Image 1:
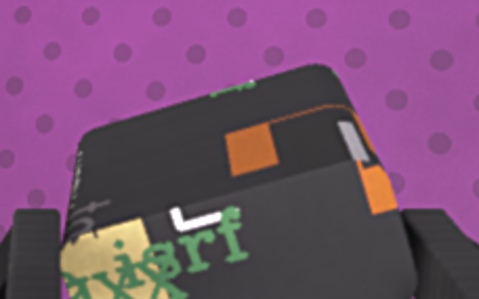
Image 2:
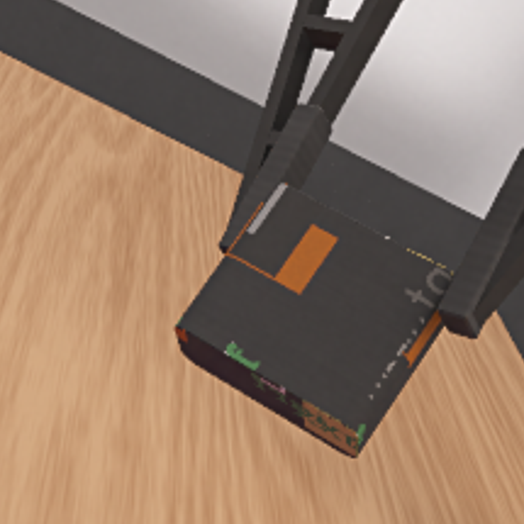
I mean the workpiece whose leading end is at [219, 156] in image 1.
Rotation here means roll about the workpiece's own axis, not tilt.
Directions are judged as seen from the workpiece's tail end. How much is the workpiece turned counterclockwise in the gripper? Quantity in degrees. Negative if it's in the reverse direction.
19
